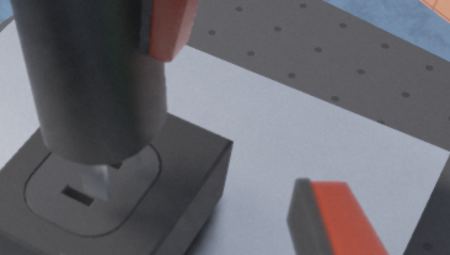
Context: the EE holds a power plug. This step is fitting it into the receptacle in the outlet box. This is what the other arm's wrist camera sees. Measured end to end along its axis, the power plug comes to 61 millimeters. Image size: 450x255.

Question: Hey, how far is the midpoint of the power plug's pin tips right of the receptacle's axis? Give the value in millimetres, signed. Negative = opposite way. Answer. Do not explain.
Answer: 4.5
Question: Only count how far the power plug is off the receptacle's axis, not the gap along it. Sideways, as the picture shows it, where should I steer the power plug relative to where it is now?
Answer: Further left
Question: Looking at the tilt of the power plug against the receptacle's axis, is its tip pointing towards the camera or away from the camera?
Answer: towards
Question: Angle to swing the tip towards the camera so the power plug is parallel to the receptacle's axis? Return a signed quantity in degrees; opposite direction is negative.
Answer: -8
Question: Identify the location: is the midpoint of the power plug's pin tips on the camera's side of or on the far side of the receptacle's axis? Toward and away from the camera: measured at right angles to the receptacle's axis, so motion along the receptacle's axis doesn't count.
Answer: camera's side
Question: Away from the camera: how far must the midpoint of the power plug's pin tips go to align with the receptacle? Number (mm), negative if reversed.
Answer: 4.2
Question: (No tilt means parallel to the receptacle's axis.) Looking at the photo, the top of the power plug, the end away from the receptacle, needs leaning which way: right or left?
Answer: right
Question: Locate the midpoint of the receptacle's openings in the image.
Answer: (93, 177)
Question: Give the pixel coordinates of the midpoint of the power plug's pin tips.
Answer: (113, 177)
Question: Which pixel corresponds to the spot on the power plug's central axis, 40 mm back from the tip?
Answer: (89, 19)
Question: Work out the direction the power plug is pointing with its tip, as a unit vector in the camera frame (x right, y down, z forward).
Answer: [0.11, 0.66, 0.75]
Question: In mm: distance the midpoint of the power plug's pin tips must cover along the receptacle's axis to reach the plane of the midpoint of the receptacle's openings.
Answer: 4.9 mm
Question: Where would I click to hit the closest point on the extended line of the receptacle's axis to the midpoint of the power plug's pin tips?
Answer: (93, 163)
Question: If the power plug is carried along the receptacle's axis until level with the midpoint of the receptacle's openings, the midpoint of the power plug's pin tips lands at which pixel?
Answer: (113, 191)
